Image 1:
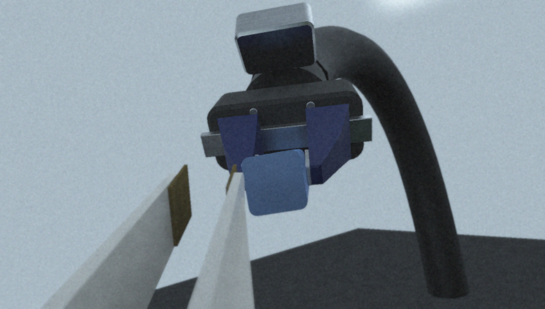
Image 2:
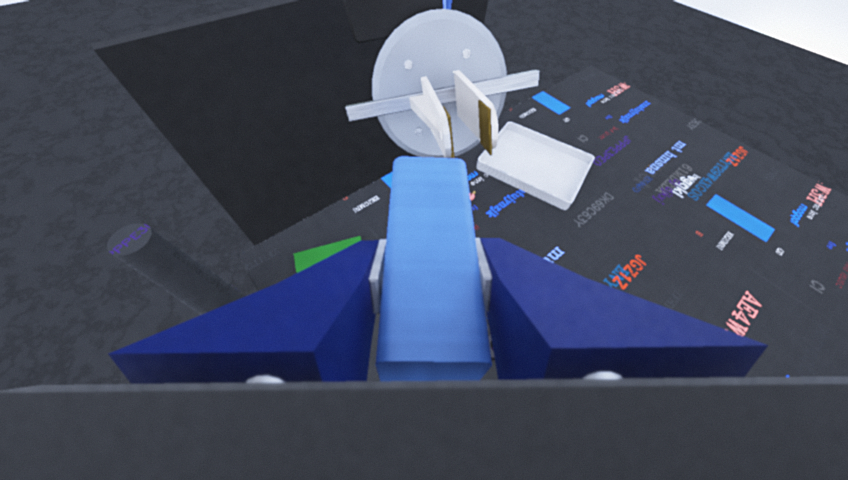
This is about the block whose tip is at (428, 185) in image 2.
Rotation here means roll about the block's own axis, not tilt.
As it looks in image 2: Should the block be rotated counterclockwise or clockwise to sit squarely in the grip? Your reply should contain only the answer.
counterclockwise
